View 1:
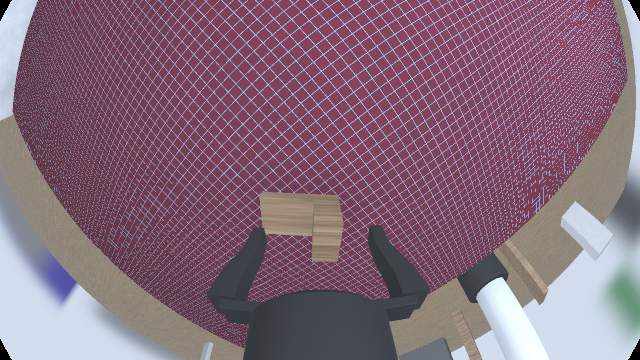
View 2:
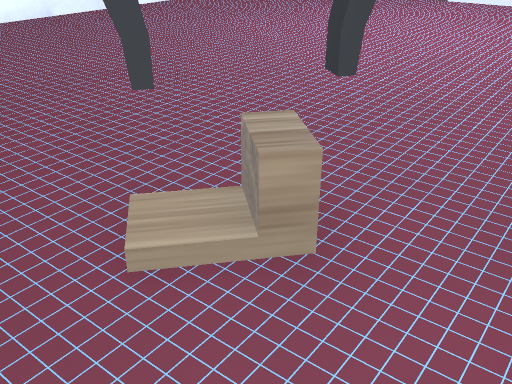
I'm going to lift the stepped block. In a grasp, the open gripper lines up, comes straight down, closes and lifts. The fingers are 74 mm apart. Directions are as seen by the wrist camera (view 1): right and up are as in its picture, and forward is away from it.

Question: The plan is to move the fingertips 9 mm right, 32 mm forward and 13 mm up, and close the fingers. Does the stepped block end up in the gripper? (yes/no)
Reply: yes

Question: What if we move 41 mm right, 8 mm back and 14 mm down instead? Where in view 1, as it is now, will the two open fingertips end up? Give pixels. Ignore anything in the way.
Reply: (322, 259) and (422, 251)

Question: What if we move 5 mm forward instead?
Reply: (267, 233) and (367, 231)

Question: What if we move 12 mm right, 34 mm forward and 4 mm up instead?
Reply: (288, 221) and (373, 219)

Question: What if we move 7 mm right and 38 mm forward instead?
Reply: (284, 225) and (367, 223)

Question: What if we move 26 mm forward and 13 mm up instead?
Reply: (272, 212) and (362, 210)

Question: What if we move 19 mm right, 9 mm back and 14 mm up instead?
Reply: (289, 219) and (397, 215)

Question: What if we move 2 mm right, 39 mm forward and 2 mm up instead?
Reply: (278, 222) and (361, 220)
